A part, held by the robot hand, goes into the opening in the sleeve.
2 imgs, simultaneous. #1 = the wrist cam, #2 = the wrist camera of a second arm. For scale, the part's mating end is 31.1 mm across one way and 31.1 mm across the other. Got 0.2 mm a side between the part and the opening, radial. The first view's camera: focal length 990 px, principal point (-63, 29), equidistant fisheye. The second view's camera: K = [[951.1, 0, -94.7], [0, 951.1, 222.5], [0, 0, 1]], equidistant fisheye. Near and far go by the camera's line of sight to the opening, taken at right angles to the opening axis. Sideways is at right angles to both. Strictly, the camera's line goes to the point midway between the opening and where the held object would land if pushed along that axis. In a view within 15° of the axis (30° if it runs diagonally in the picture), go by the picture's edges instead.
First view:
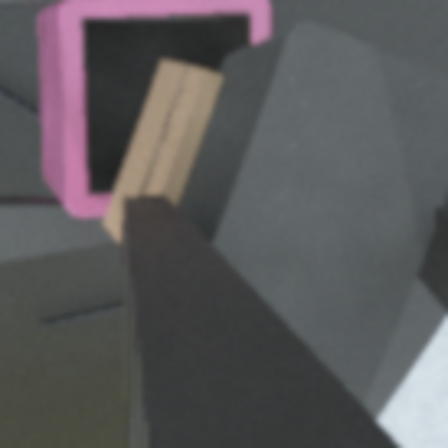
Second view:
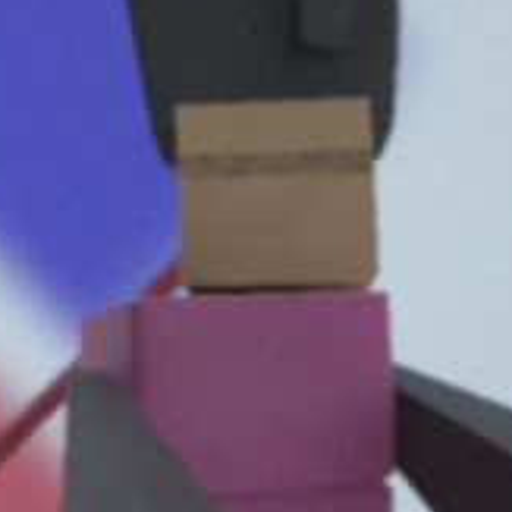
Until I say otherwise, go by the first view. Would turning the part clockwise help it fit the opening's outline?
No.
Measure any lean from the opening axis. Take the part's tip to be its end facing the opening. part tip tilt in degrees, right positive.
-2
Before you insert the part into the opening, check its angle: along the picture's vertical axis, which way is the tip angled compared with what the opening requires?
Up
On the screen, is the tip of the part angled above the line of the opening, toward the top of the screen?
Yes
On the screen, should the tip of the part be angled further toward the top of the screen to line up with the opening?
No
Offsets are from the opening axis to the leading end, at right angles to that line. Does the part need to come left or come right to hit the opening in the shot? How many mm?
Left, 7 mm
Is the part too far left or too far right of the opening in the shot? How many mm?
Right, 7 mm
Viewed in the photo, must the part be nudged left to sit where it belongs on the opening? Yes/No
Yes
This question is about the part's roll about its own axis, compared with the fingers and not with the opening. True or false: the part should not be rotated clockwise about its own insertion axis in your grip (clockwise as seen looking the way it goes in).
True
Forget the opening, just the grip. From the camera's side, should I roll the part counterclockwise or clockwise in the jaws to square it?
counterclockwise
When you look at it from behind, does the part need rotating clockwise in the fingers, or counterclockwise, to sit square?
counterclockwise
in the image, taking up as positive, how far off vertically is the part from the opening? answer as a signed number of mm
-12 mm
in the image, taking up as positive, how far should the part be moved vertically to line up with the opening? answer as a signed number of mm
+12 mm
